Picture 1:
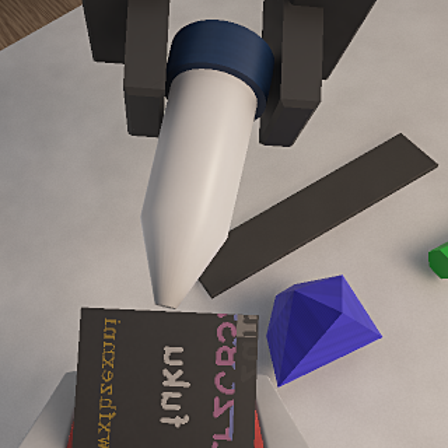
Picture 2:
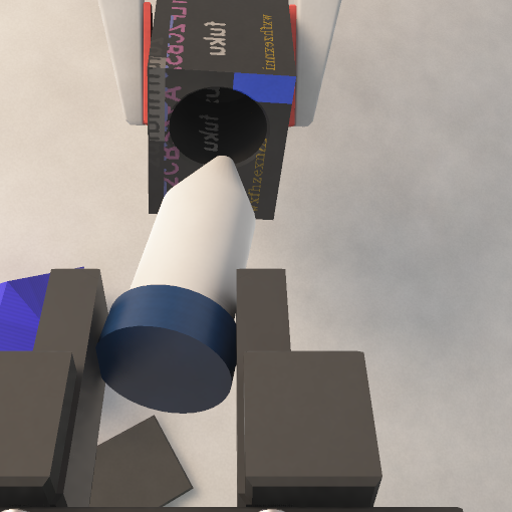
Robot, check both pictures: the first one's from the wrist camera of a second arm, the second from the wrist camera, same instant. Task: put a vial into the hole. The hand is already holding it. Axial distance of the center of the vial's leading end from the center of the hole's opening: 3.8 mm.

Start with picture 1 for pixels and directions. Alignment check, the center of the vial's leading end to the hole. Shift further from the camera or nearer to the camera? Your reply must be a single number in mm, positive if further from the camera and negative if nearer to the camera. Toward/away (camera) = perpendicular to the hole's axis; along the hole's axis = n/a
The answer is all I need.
-7.1
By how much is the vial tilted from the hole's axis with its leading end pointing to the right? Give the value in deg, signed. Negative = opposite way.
-10
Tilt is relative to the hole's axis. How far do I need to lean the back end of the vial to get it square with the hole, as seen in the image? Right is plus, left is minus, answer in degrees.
-10°
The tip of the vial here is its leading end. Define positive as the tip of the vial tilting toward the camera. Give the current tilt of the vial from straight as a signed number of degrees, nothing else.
-2
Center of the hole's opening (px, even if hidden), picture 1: (171, 319)
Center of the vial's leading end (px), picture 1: (165, 306)
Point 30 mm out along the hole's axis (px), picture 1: (178, 188)
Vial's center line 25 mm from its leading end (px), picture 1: (188, 205)
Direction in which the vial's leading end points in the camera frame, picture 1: [-0.22, 0.97, -0.04]
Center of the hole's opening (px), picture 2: (218, 130)
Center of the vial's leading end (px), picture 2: (223, 164)
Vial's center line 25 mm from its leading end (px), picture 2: (202, 234)
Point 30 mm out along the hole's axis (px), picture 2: (216, 219)
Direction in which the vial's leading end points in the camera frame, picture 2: [0.17, -0.68, 0.71]
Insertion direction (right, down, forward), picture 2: [0.00, -0.72, 0.69]
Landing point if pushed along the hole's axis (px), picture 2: (223, 154)
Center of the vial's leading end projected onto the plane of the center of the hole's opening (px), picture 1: (164, 322)
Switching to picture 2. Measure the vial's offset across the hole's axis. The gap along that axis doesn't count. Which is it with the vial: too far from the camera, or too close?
Too far from the camera, 7.1 mm.
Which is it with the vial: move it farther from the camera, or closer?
Move it closer to the camera, 7.1 mm.
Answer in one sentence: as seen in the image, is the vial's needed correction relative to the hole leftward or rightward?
Its needed correction is leftward.
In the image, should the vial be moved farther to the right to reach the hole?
No
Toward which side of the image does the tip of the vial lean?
Right
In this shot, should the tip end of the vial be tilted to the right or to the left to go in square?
It should be tilted to the left.
